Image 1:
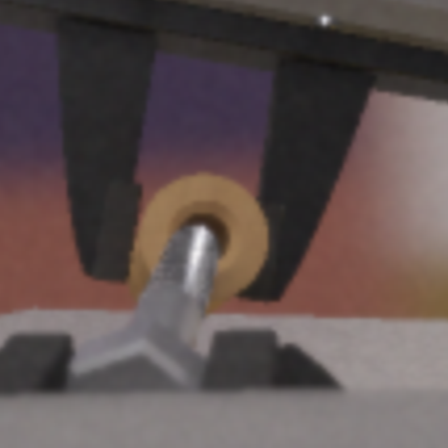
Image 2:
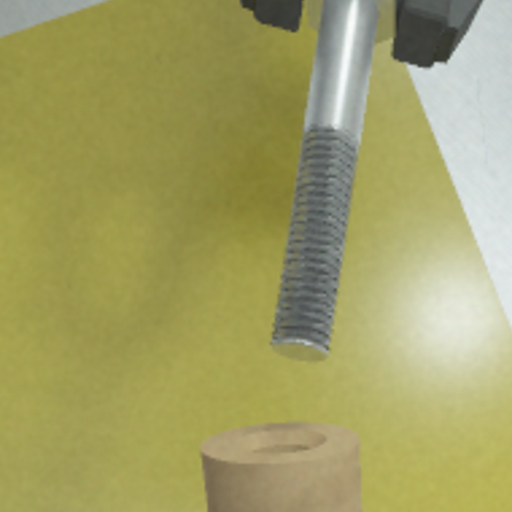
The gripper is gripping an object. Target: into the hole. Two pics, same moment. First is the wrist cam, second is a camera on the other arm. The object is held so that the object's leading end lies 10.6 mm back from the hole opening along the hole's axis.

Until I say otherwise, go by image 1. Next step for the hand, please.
Swing the object's back end 11 degrees right and 25 degrees up in the image, pivoting on its tip. Move the object 2.8 mm right and 4.1 mm up in the image. Then push it straight in.
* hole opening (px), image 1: [205, 236]
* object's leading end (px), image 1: [193, 251]
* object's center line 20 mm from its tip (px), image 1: [177, 294]
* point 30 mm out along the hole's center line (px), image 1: [232, 197]
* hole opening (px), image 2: [281, 440]
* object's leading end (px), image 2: [299, 352]
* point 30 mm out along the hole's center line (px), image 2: [262, 184]
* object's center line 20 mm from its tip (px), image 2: [321, 208]
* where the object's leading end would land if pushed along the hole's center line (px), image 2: [304, 431]
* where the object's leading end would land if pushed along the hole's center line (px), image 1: [186, 262]
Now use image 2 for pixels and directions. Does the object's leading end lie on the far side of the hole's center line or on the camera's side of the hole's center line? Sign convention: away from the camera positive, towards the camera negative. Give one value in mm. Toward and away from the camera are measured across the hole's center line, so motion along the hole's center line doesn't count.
+3.9
